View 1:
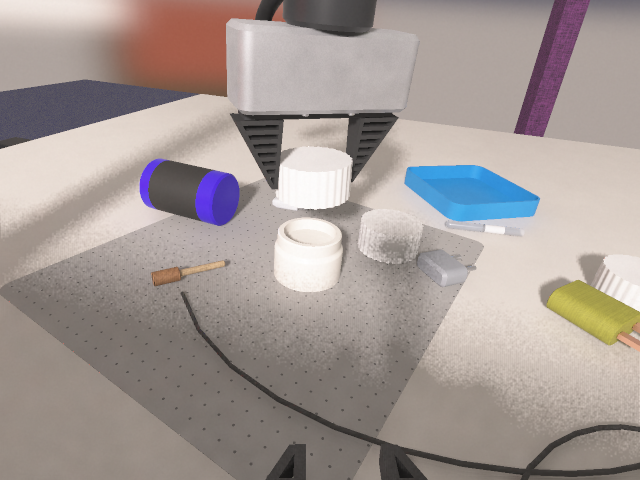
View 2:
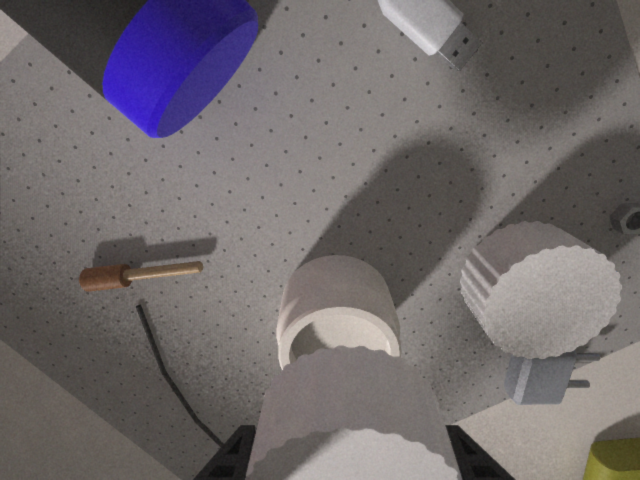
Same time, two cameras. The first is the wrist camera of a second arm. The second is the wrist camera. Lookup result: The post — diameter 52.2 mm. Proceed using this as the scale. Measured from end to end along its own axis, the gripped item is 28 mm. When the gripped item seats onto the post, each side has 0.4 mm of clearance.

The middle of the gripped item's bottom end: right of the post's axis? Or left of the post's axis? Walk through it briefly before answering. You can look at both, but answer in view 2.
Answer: Leading end at (349, 414), post at (339, 357)
Gap along the axis ≈ 31.8 mm
Pushed straight on, it lands at (343, 349)
Its miss has a component of 4.4 px right
Scale that way ≈ 2.39 px/mm
Offset = 4.4 / 2.39 = 1.8 mm
=> right

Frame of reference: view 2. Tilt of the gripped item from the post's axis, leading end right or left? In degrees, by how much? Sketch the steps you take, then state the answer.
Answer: Leading end at (349, 414)
20 mm back along its center line: (351, 474)
If it were straight, that would be at (354, 474)
The difference has a component of 3.3 px left
At about 3.53 px/mm, that's 3.3 / 3.53 = 0.9 mm
Its tail end leans asin(0.9 / 20) = 3° that way, so its leading end points right
=> right, 3°

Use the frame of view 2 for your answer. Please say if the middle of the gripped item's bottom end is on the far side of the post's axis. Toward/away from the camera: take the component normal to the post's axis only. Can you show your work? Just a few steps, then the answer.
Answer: View 2: leading end at (349, 414), post at (339, 357)
View 1: leading end at (312, 192), post at (310, 231)
Let g be the gap along the axis, d the offset away from view 2's camera, and s the offset to the right in view 2
s ≈ 1.8 mm
In view 2 it looks 18.4 mm out along the axis: 0.67 g + 0.75 d - 0.01 s = 18.4
In view 1 it looks 30.0 mm out along the axis: 0.88 g - 0.41 d + 0.23 s = 30.0
Solving: g = 31.8 mm, d = -3.9 mm
=> no

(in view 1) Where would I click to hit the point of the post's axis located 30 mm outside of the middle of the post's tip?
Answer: (312, 197)

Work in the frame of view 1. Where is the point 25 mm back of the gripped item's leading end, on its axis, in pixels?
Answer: (313, 162)

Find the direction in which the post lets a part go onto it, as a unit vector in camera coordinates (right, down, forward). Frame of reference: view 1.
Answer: [-0.07, 0.88, 0.48]

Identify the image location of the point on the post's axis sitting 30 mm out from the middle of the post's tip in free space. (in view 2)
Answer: (344, 418)

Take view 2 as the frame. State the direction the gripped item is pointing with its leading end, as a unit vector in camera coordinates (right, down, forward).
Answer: [0.05, -0.40, 0.91]

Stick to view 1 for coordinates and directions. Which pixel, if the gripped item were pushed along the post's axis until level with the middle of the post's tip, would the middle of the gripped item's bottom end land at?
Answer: (310, 228)
